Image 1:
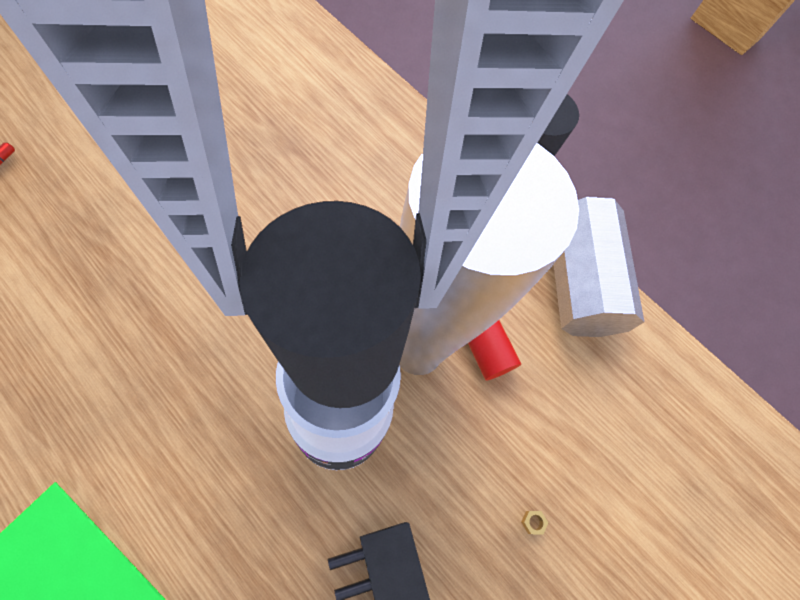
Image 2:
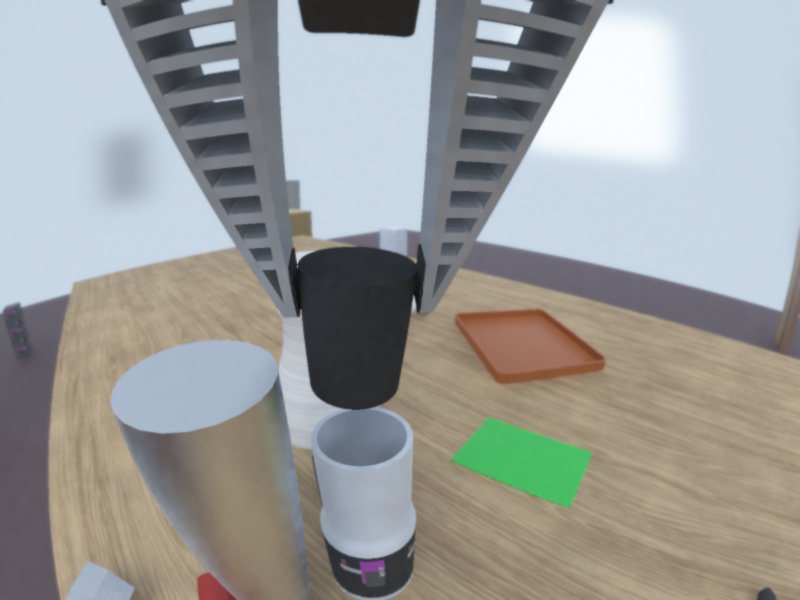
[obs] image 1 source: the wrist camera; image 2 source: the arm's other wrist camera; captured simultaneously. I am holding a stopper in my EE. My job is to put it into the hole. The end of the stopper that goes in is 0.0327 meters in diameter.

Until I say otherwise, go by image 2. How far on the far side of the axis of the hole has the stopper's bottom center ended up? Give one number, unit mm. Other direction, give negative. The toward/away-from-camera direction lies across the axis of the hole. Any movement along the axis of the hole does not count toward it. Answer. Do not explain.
0.0
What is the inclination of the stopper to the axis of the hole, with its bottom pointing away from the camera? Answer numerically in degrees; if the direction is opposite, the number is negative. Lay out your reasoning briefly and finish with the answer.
If it were straight, the stopper would be seen about 59° from end-on
It's seen about 53° from end-on
Its upper end leans 59 - 53 = 6° towards the camera, so its bottom points away from the camera
Final answer: 6
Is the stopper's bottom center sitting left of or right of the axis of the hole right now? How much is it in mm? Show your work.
Bottom at (354, 380), hole at (361, 435)
Gap along the axis ≈ 24.1 mm
Pushed straight in, it lands at (358, 435)
Its miss has a component of 3.7 px left
Scale that way ≈ 2.7 px/mm
Offset = 3.7 / 2.7 = 1.4 mm
Final answer: left, 1.4 mm
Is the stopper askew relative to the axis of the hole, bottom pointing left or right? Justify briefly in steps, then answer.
Bottom at (354, 380)
30 mm back along its center line: (356, 299)
If it were straight, that would be at (350, 296)
The difference has a component of 6.2 px right
At about 3.3 px/mm, that's 6.2 / 3.3 = 1.9 mm
Its upper end leans asin(1.9 / 30) = 4° that way, so its bottom points left
Final answer: left
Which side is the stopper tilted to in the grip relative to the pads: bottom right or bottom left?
left
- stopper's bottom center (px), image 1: (343, 351)
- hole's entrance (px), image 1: (338, 374)
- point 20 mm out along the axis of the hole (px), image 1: (338, 356)
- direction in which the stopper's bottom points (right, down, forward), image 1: [-0.02, 0.47, 0.88]
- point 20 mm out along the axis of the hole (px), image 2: (359, 390)
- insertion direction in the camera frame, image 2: [0.00, 0.95, 0.33]
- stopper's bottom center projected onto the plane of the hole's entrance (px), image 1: (343, 373)
